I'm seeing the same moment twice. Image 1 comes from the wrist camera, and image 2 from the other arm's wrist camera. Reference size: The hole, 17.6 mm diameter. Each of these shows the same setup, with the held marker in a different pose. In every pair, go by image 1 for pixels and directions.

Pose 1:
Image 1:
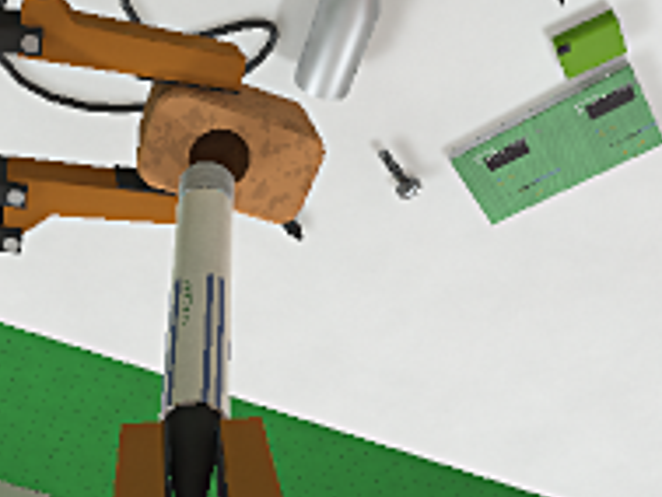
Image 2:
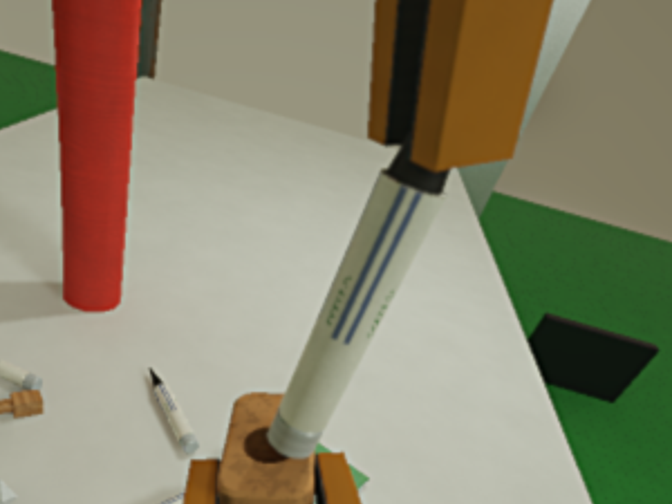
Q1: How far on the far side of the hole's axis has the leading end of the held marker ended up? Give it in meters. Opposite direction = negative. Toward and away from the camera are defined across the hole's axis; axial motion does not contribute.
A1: +0.0047
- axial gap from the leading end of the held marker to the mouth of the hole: 0.0024 m

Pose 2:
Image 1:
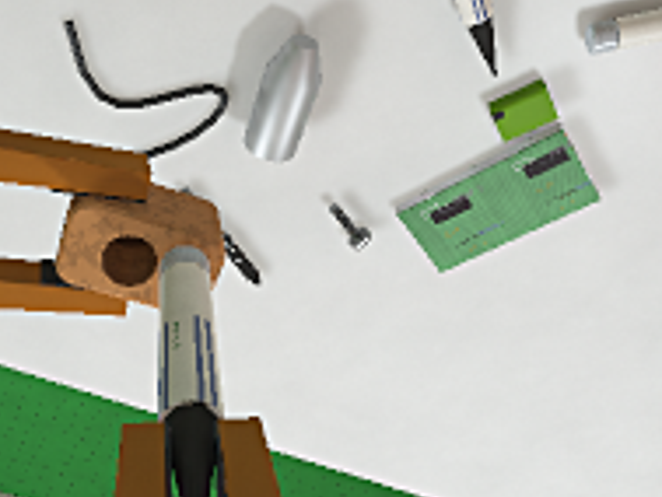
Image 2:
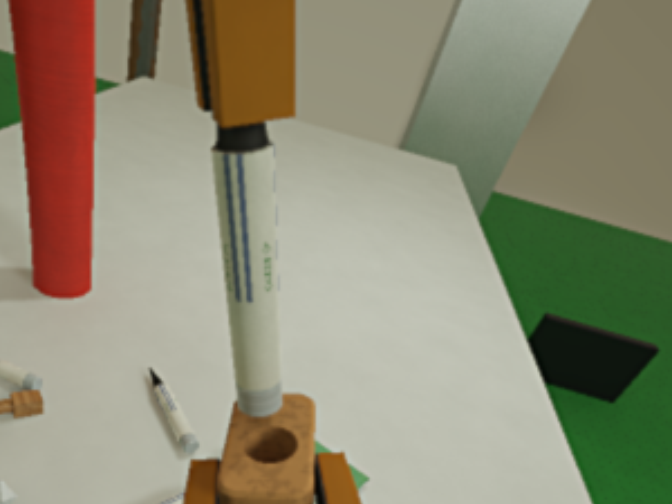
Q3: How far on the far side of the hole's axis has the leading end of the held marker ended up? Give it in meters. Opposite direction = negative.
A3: +0.0006
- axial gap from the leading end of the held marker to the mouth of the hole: 0.0032 m

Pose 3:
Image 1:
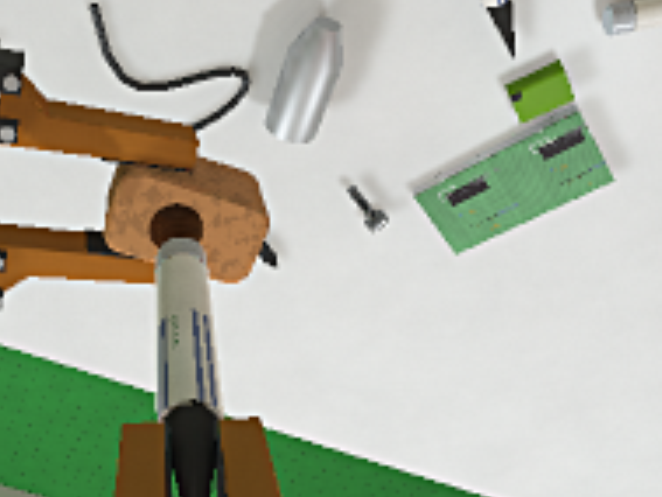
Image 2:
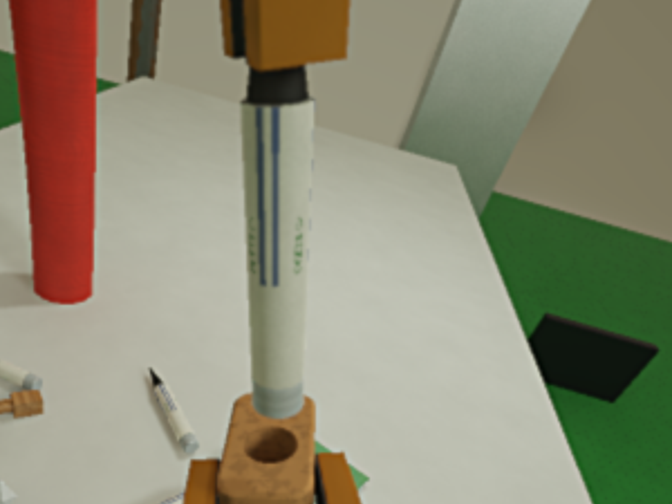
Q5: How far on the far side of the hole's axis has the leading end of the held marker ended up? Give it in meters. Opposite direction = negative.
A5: +0.0031
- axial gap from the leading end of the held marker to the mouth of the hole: 0.0145 m

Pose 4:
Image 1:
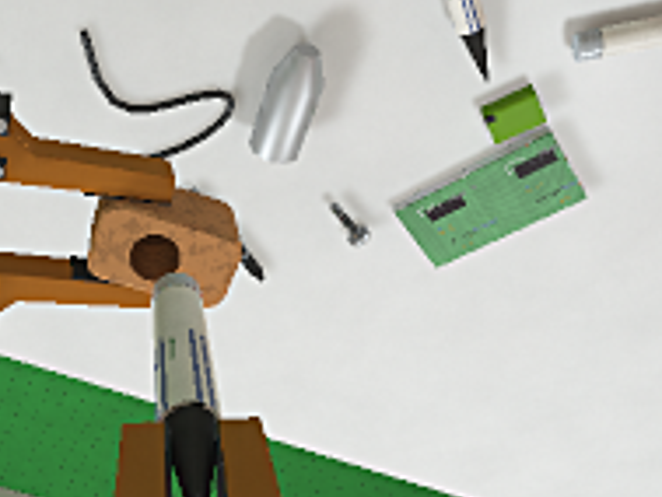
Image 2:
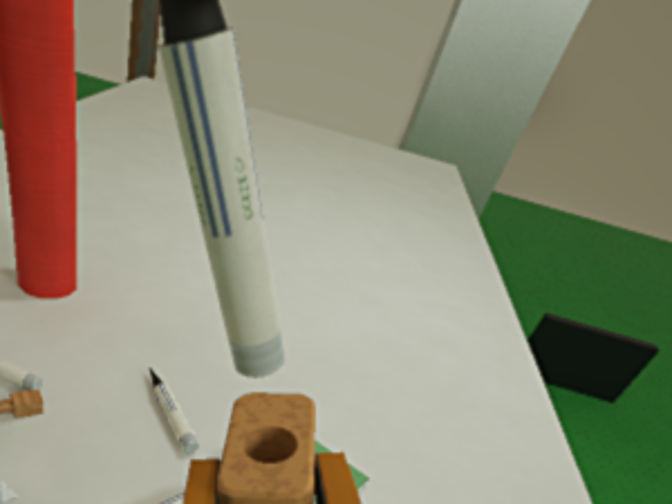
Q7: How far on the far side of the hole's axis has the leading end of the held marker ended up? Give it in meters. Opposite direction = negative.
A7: -0.0003
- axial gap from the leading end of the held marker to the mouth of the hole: 0.0265 m
